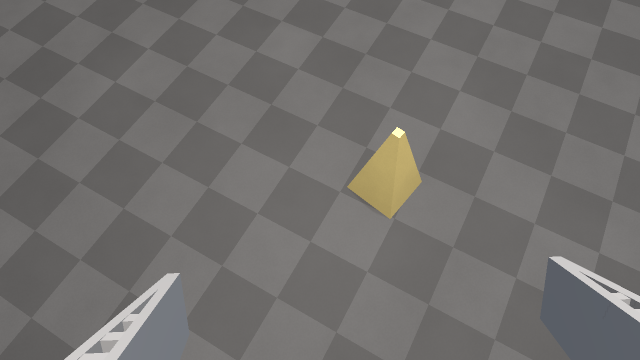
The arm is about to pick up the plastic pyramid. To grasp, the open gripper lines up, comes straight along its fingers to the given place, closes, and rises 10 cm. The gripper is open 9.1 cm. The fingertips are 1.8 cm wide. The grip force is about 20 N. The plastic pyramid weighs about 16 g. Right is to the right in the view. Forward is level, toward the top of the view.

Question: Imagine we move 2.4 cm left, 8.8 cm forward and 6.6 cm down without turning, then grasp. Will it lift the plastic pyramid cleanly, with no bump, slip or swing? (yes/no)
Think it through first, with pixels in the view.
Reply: Open fingertips: [204, 147] and [388, 139]
Their height above the table: 3.6 cm
Way in: a finger hits the plastic pyramid at [399, 138].
Answer: no

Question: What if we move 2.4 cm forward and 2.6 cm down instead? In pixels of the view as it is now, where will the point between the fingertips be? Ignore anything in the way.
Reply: [355, 239]

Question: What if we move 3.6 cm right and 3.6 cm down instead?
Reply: [464, 321]

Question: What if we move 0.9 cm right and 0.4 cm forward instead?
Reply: [399, 280]

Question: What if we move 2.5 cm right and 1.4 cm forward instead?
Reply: [454, 242]
